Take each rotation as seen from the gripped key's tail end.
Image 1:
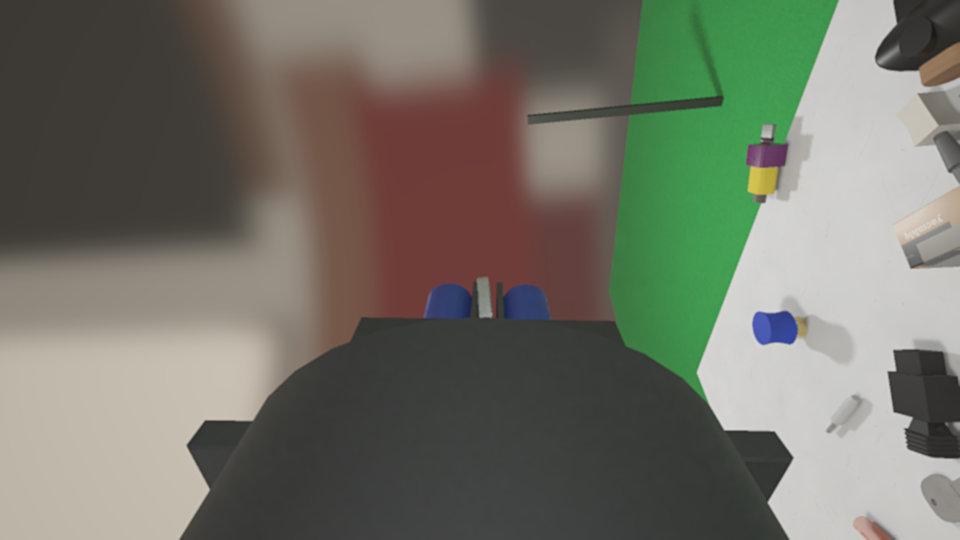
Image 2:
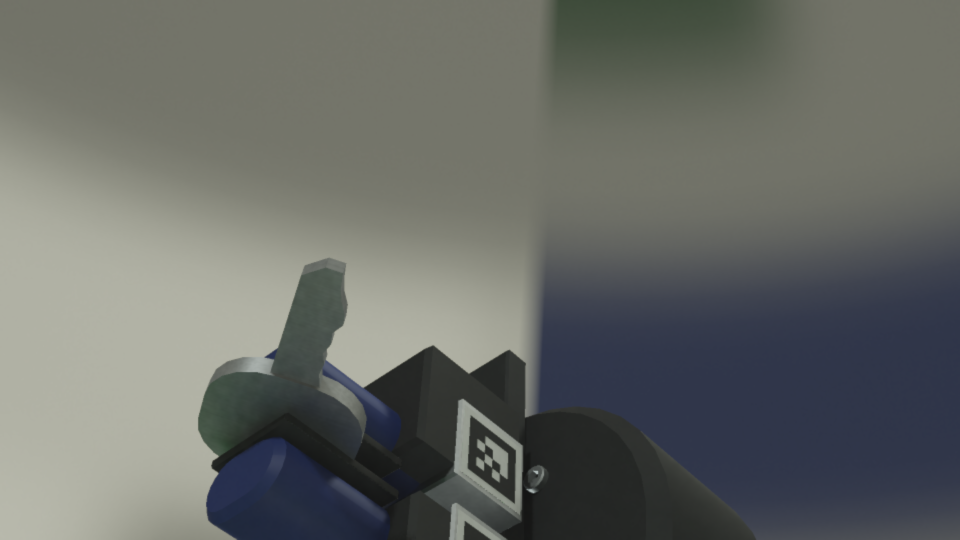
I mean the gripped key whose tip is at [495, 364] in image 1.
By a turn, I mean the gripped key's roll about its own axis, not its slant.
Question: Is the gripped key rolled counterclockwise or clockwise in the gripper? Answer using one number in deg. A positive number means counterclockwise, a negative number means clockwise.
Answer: 5
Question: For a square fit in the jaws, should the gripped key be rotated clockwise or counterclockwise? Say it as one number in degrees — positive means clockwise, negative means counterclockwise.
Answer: 5
